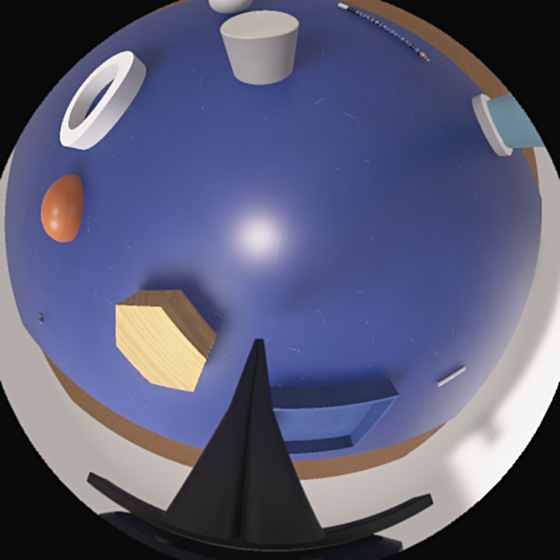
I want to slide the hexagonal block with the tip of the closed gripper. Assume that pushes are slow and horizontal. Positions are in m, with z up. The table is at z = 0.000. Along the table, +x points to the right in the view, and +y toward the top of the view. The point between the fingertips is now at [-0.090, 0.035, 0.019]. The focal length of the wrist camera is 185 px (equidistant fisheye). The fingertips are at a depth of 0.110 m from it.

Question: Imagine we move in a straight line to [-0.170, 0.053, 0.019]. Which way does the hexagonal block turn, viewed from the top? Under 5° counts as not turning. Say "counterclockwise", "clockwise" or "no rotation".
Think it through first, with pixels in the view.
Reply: The push goes from [259, 340] to [145, 310].
In the view, it goes mostly left.
The center of mass is at [162, 342]. Projected to the push's height, it's at [159, 345].
The push's line passes above the center of mass.
Pushing left, above the center of mass, turns it counterclockwise.
Answer: counterclockwise
